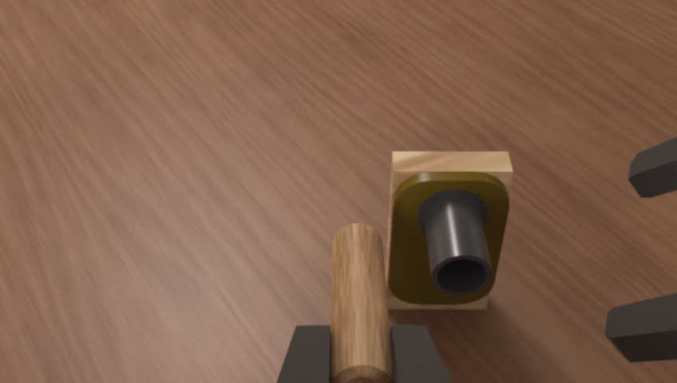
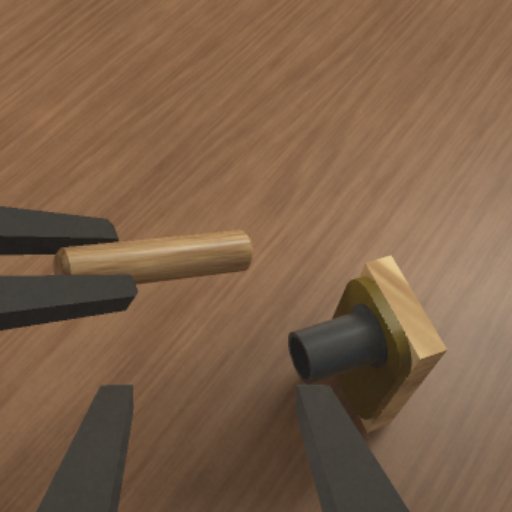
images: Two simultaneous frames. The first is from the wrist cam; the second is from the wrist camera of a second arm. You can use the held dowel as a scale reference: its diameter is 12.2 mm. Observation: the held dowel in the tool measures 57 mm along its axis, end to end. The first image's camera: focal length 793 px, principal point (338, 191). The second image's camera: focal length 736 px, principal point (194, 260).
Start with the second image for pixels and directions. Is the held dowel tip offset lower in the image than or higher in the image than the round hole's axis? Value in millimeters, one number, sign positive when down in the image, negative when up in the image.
-35.5
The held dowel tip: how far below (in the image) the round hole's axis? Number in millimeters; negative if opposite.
-35.5
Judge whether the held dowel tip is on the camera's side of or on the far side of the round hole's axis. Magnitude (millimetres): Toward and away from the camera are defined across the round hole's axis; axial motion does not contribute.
7.7 mm to the camera's side
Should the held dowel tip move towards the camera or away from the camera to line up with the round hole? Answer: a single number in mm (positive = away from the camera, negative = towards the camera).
+7.7
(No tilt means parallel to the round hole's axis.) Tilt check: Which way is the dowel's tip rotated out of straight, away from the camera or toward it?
The tip is rotated 14° away from the camera.
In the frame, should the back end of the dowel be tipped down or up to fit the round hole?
down
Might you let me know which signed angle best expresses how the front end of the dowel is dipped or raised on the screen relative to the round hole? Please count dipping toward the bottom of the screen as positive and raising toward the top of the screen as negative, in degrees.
+7°
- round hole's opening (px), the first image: (461, 276)
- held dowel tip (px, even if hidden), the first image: (357, 242)
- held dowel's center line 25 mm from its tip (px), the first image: (359, 299)
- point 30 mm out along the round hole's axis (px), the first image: (475, 367)
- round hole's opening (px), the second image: (299, 358)
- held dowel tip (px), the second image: (245, 250)
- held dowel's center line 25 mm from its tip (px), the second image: (168, 258)
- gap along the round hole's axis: 8.6 mm
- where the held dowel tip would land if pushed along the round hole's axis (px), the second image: (272, 242)
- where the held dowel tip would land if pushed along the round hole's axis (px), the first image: (357, 217)
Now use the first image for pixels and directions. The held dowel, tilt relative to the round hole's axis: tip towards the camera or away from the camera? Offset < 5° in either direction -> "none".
away
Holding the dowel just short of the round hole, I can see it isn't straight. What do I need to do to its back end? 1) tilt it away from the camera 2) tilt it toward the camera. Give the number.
1
